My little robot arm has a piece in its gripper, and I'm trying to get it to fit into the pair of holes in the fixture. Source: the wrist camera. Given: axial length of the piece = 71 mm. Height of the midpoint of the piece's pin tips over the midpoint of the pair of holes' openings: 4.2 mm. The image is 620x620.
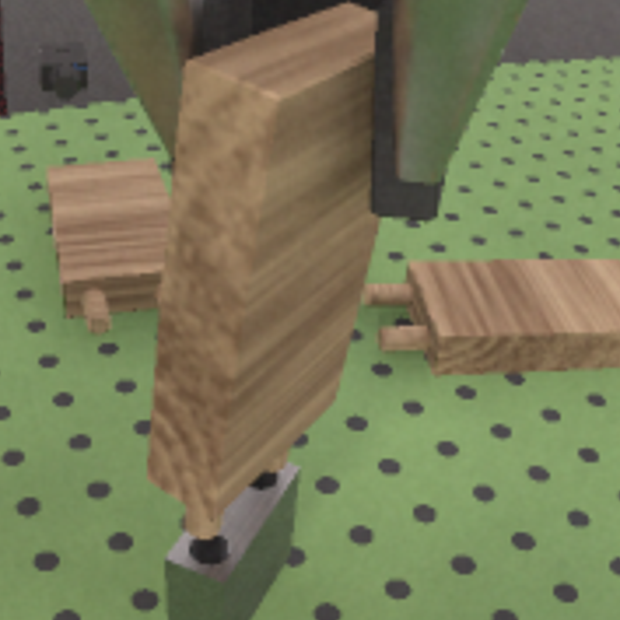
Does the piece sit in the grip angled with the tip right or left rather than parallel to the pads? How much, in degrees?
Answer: 10 degrees left
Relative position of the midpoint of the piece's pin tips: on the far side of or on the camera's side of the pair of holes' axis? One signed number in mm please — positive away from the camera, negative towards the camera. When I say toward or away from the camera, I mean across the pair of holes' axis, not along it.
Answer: -0.2
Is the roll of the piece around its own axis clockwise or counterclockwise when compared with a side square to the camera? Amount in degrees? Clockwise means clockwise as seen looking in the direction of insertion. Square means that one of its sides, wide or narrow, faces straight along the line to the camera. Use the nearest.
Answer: 28 degrees clockwise
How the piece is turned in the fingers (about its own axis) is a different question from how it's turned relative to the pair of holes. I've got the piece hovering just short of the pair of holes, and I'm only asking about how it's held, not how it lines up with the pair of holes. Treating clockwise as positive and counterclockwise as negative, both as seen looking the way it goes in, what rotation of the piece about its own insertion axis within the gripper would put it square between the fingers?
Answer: -19°
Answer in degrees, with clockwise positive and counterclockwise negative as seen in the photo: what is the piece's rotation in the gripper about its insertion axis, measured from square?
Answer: +19°
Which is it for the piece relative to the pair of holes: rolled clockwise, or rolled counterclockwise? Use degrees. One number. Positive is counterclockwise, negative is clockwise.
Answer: -9
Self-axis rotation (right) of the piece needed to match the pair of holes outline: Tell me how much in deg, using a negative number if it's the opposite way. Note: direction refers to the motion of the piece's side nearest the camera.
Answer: 9
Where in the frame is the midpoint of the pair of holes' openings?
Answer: (235,510)
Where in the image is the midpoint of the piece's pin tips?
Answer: (236,493)
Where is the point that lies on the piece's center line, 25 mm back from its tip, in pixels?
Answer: (258,370)
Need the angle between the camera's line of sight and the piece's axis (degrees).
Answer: 42
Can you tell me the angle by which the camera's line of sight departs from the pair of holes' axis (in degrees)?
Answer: 42
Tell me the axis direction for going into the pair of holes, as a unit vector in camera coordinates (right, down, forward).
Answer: [-0.08, 0.83, 0.56]
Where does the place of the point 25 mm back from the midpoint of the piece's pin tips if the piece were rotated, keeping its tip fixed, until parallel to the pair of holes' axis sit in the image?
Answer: (242,364)
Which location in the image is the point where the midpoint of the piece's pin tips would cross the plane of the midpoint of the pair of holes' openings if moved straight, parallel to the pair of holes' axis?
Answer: (236,511)
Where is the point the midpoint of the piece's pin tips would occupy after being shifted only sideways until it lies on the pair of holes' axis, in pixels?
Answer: (236,492)
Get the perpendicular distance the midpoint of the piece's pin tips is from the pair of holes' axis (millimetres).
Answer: 0.2
